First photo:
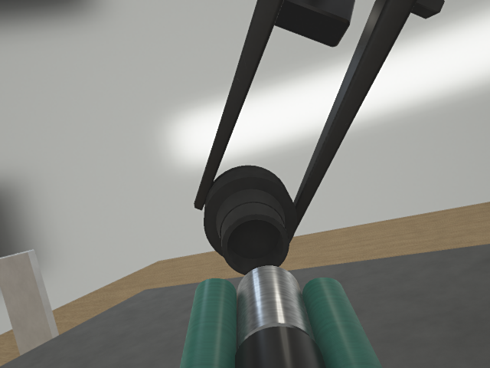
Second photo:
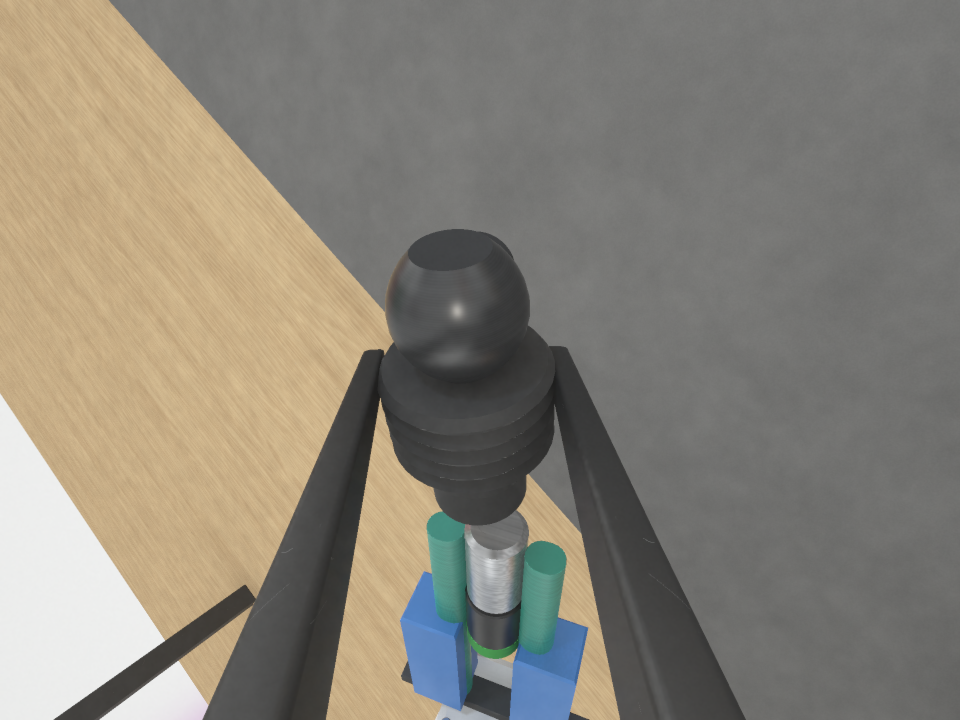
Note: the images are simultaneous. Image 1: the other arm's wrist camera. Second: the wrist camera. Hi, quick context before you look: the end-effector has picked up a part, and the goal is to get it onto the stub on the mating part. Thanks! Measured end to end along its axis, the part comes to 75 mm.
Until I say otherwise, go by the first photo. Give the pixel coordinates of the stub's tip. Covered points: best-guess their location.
[268, 292]

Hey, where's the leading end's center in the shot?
[255, 246]

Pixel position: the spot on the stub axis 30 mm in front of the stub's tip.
[263, 255]

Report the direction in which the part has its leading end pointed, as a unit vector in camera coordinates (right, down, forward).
[0.05, 0.29, -0.96]

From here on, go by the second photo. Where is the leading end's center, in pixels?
[480, 485]

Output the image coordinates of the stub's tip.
[496, 526]

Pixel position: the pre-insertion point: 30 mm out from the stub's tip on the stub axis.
[497, 464]

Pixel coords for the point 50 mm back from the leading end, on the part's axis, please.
[463, 349]

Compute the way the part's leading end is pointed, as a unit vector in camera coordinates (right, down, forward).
[0.08, 0.76, 0.64]

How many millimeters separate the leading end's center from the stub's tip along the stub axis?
25.8 mm

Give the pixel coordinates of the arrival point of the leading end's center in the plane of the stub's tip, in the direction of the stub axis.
[481, 538]

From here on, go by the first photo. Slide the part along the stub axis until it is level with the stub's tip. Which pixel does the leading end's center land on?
[258, 276]

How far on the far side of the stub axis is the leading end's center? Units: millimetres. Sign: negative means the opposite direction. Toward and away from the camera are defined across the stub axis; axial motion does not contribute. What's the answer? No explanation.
-6.1

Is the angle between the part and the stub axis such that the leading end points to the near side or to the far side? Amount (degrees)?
Far side, 4°

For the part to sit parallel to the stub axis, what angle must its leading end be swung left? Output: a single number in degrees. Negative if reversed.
3

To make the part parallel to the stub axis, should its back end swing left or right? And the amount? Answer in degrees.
Right, 3°

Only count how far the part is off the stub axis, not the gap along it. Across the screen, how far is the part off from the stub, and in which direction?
2.5 mm to the left

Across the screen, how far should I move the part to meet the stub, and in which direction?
2.5 mm to the right
